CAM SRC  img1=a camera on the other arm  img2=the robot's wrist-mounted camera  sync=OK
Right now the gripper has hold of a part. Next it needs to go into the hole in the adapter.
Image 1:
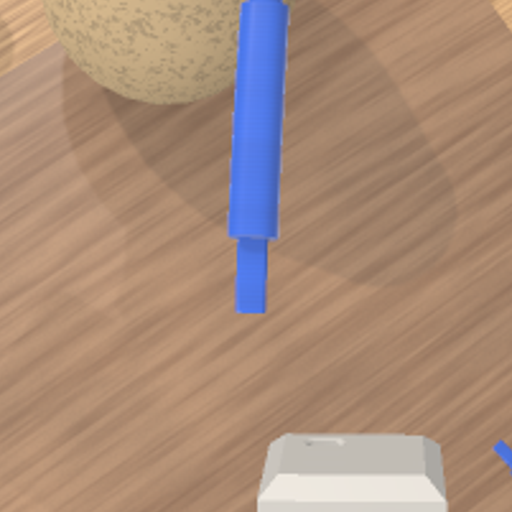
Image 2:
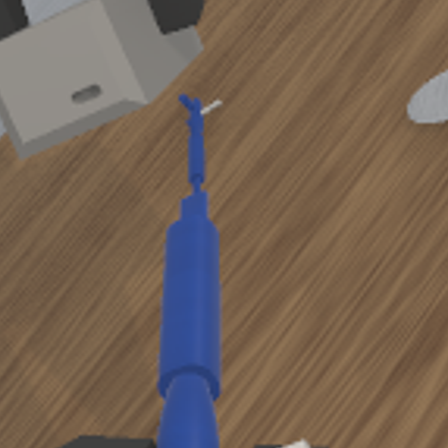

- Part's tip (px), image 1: [250, 313]
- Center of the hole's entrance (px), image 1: [325, 442]
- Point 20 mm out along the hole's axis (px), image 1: [323, 266]
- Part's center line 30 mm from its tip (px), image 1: [261, 69]
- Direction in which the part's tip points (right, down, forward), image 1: [-0.01, 0.99, -0.14]
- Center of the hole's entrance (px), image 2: [85, 95]
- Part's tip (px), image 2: [194, 197]
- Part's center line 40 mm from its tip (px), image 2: [188, 400]
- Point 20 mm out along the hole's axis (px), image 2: [48, 124]
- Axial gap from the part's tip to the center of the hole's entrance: 9.9 mm
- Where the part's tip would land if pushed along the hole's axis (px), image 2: [205, 179]
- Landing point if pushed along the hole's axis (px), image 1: [252, 390]
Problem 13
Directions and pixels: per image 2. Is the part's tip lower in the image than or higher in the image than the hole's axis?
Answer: Lower
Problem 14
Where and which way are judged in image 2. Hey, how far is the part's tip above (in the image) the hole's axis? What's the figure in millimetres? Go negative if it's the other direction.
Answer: -10.8
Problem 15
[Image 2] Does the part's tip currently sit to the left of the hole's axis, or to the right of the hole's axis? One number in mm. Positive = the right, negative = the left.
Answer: 15.6
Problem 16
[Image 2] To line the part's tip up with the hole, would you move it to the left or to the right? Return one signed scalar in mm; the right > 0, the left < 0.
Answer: -15.6
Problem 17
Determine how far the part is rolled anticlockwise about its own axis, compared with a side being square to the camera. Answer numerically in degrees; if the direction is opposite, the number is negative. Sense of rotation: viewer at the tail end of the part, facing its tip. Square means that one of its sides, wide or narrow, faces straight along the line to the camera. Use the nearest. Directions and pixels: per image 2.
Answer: 29
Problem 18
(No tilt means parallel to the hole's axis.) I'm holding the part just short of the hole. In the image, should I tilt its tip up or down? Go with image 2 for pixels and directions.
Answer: Down
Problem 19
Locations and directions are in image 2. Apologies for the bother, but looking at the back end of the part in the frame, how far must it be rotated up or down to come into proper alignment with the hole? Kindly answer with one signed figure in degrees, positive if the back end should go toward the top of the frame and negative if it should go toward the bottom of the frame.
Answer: +17°
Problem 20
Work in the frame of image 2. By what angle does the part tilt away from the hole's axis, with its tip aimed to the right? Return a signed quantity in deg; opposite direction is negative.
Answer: -7
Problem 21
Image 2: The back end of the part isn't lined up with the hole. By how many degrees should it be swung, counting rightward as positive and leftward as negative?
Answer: -7°
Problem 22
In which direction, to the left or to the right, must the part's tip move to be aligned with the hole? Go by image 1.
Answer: Right
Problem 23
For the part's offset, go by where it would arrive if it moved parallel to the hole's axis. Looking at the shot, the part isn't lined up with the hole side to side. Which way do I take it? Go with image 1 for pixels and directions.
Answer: Right
